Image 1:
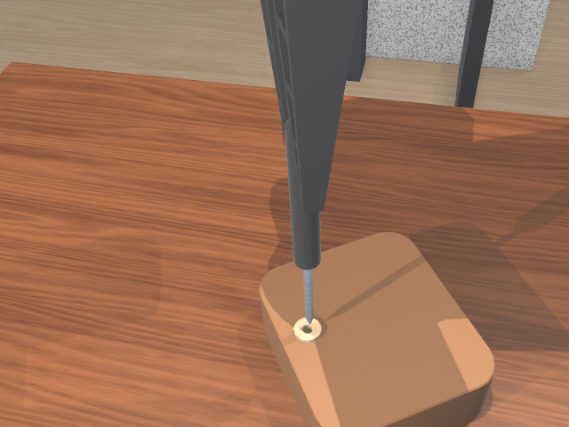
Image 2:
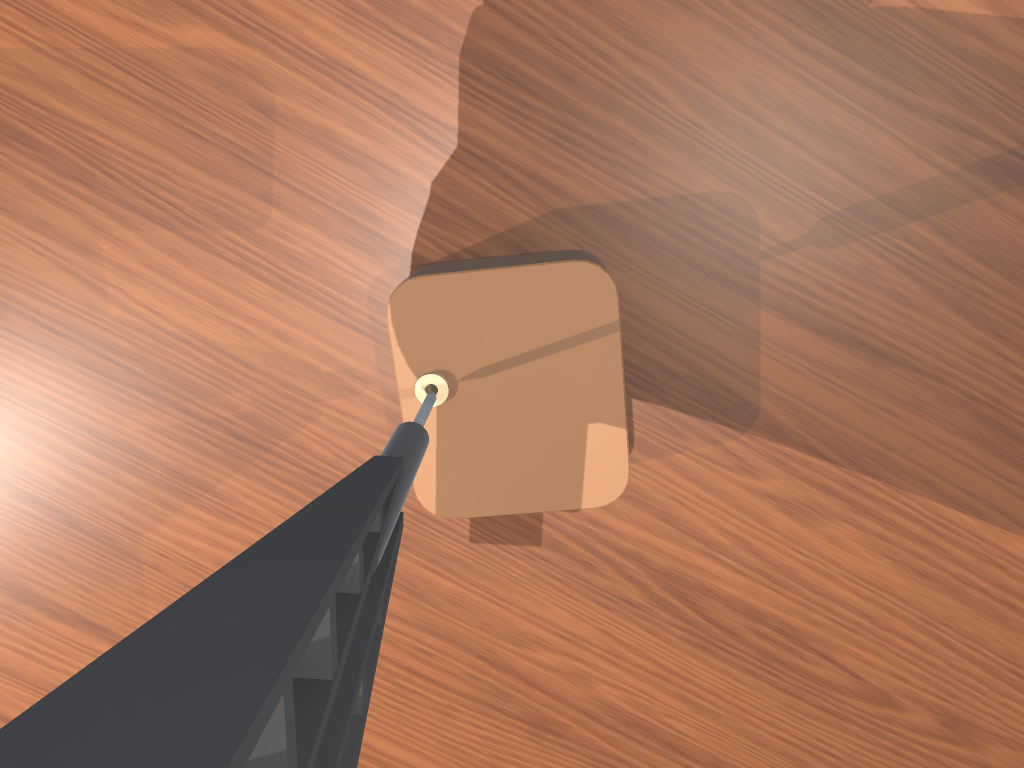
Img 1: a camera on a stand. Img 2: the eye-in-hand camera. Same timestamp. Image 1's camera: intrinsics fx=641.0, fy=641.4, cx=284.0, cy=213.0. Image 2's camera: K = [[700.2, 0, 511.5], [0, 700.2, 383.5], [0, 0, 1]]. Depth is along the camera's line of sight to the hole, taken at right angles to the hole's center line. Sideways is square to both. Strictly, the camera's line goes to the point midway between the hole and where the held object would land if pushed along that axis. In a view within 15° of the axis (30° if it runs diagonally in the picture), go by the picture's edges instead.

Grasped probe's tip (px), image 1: (309, 323)
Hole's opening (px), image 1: (307, 328)
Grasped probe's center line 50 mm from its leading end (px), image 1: (306, 237)
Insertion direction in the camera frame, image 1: [0.05, 0.70, 0.72]
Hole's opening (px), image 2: (431, 390)
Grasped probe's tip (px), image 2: (433, 392)
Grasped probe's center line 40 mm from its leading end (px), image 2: (410, 440)
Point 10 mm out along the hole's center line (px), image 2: (426, 400)
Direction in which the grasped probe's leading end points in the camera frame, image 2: [0.04, -0.29, 0.96]
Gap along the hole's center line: 3 mm
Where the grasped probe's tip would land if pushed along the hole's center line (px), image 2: (434, 390)
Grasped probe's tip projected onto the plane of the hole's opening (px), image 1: (310, 327)
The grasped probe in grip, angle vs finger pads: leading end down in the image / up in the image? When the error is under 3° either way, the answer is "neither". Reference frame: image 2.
neither
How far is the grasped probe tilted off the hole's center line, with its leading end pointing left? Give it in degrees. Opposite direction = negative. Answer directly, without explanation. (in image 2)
0.0
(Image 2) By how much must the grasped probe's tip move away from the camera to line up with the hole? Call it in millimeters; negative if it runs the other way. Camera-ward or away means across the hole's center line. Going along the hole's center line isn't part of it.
0
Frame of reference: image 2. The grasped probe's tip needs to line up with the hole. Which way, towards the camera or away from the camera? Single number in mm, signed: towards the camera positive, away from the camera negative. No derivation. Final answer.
0
